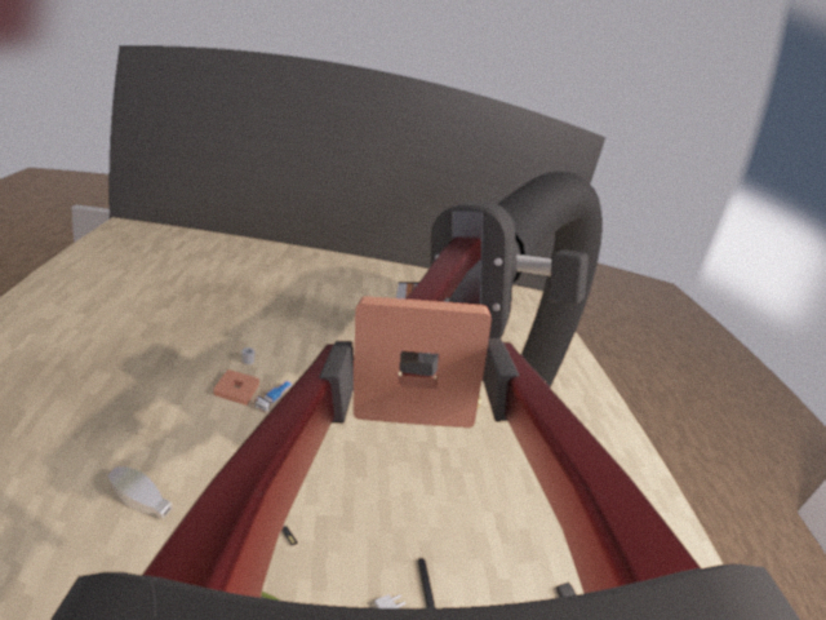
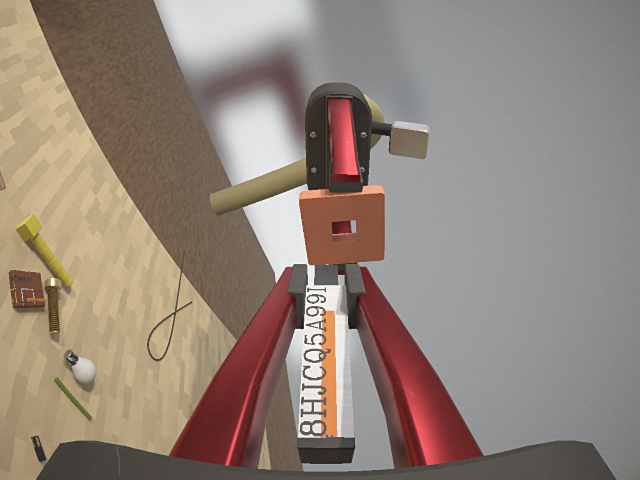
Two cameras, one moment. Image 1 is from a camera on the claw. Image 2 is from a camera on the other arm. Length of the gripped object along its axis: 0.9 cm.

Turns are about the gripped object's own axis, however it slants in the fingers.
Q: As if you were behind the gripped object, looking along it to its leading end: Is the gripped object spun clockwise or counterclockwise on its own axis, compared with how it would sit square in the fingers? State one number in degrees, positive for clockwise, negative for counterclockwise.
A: +5
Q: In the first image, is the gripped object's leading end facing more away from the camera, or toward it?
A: away
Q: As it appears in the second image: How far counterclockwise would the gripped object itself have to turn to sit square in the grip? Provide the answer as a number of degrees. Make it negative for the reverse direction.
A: -5
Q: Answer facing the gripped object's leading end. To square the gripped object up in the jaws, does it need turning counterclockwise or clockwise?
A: clockwise
